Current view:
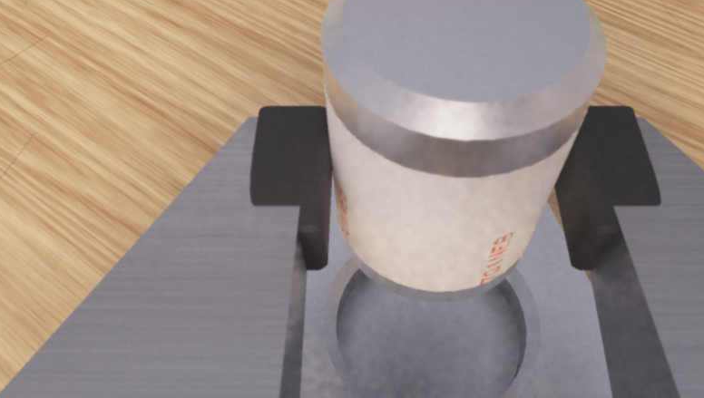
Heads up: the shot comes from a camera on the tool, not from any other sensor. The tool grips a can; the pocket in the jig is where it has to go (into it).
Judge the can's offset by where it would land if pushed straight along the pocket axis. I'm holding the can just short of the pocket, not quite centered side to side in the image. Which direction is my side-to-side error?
Leftward.

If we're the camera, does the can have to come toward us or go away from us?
toward us

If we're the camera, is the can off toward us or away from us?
away from us
